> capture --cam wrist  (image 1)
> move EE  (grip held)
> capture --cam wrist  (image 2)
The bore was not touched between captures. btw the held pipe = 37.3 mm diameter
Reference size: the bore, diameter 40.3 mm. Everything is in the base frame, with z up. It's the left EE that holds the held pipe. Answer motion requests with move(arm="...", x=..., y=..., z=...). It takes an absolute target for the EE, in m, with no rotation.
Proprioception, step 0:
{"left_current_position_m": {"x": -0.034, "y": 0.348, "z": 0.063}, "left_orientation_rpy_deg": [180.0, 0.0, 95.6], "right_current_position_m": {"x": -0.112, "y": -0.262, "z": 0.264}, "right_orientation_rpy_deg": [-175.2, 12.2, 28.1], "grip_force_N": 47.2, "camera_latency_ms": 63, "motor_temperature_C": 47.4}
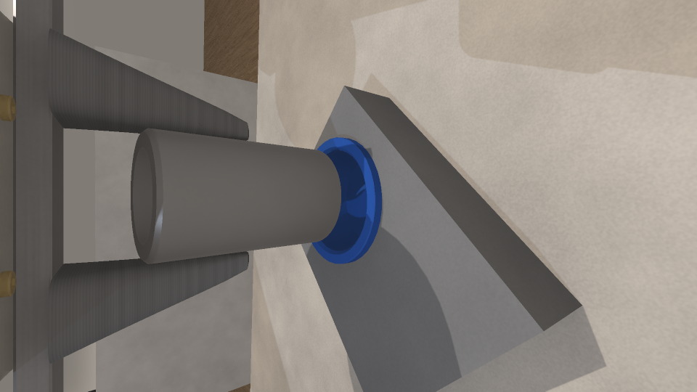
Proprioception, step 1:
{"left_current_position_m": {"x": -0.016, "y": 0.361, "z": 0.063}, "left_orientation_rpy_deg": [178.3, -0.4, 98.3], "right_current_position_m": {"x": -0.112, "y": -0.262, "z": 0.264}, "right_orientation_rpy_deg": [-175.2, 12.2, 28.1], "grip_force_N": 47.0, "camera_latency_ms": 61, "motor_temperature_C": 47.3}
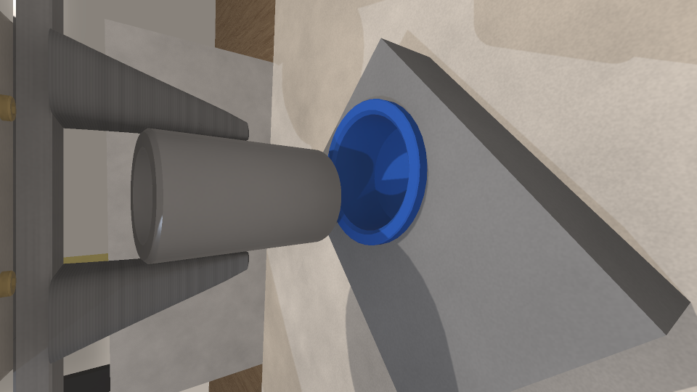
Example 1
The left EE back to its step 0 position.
move(arm="left", x=-0.034, y=0.348, z=0.063)
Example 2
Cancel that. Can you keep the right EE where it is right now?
move(arm="right", x=-0.112, y=-0.262, z=0.264)
